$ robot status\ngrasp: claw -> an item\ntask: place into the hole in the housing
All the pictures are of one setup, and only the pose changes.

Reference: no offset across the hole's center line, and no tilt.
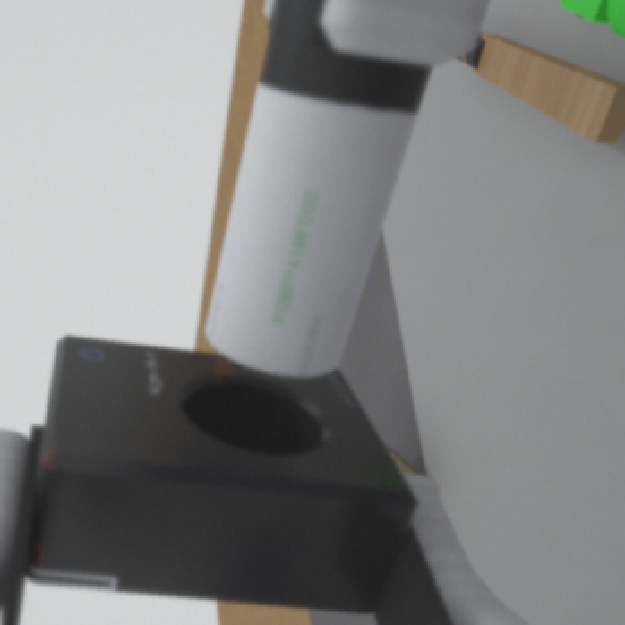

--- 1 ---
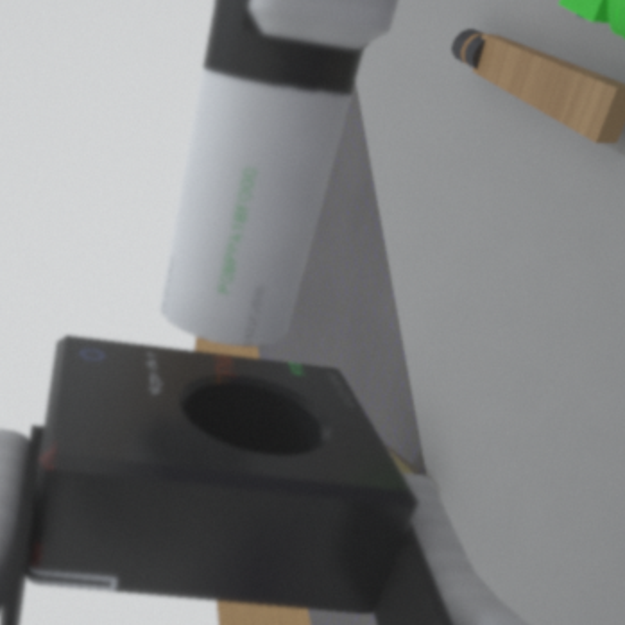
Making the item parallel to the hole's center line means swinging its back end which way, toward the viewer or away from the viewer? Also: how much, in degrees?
0°

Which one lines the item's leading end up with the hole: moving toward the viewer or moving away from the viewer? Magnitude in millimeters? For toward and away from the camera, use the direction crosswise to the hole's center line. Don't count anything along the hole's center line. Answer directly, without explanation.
5.0 mm toward

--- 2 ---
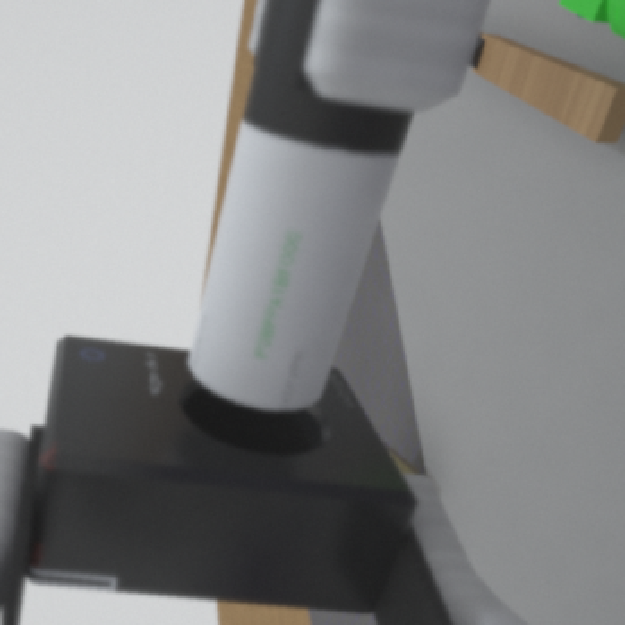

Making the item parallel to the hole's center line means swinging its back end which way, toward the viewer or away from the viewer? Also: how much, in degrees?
1° away

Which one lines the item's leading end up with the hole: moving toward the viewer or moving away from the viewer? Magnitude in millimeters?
1.8 mm away

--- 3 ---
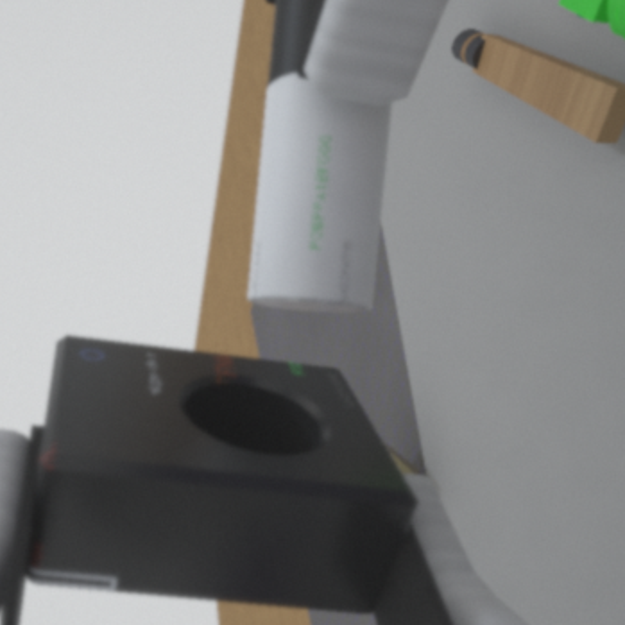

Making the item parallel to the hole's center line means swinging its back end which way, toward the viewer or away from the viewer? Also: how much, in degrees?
25° toward

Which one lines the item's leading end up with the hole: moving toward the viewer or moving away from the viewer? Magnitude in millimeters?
14.9 mm toward
